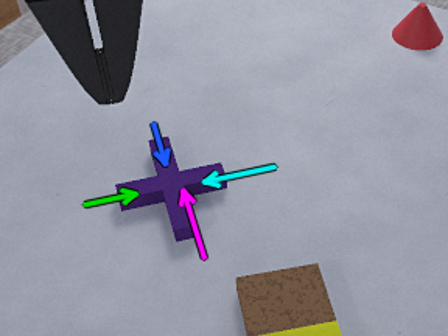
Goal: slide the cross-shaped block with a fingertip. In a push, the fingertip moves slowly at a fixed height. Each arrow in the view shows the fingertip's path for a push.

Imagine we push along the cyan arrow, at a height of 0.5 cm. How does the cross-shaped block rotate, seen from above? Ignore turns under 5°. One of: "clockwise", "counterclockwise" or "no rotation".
no rotation
